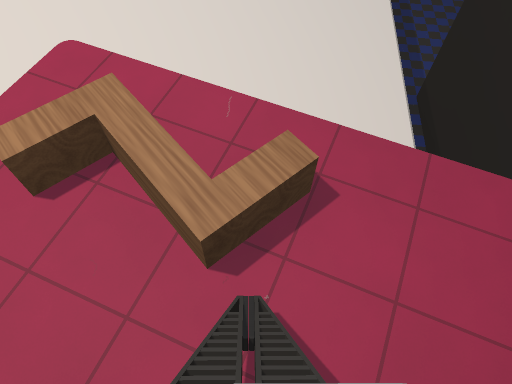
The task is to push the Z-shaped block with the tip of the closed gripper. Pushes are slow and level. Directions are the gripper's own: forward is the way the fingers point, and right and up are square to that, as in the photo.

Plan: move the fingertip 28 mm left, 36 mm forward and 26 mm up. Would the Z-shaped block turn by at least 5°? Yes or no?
No

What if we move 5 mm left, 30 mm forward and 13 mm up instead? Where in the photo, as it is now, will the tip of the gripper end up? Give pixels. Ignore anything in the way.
(238, 243)

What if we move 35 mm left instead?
(169, 301)
